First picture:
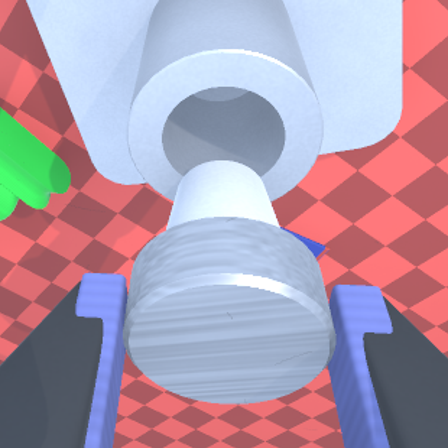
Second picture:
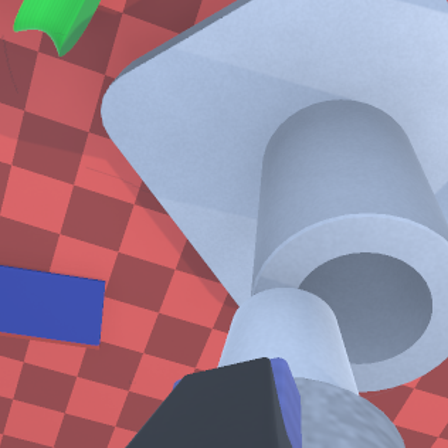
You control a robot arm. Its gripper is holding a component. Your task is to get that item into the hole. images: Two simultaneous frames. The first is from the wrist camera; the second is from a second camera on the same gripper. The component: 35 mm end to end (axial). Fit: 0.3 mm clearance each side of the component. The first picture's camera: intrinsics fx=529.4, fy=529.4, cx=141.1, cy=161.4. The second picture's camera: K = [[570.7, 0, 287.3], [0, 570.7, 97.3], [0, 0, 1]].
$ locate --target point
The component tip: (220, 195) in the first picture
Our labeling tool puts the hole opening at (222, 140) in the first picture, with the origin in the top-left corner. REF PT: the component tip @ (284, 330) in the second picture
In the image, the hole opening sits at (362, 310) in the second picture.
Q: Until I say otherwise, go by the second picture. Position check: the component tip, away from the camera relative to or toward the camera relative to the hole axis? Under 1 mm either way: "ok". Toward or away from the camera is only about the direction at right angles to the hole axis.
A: Away

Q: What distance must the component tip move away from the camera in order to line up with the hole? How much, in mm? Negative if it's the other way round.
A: -2.9

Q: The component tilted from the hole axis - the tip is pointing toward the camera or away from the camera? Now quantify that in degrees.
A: 0°
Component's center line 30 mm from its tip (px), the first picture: (225, 321)
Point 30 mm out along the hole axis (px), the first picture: (228, 261)
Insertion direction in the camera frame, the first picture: [0.09, -0.59, 0.80]
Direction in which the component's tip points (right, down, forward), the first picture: [0.09, -0.59, 0.80]
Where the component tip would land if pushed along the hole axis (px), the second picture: (284, 330)
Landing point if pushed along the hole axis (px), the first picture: (220, 195)

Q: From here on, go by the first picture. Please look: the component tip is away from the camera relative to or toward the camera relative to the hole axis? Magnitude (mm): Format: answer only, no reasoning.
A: Away, 13.0 mm

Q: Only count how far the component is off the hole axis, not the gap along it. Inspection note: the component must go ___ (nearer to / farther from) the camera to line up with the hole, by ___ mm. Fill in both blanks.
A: Nearer to, 13.0 mm
